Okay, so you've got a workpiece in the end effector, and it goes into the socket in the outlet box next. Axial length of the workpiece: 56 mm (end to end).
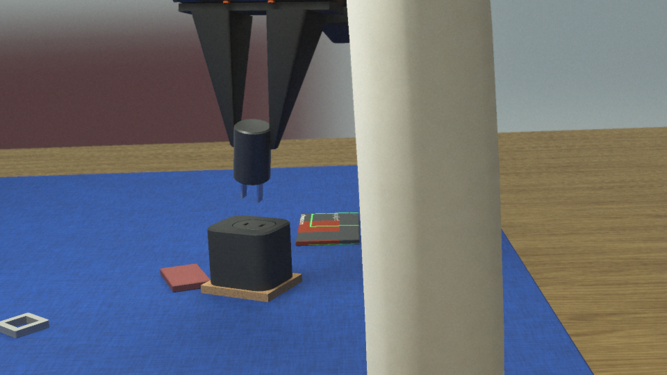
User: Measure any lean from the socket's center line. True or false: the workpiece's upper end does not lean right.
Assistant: false

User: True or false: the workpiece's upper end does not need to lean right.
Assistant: true

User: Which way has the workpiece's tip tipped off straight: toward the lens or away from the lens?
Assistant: Away from the lens, by 14°.

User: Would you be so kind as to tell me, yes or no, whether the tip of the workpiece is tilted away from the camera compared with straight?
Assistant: Yes

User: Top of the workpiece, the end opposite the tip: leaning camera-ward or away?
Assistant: Camera-ward
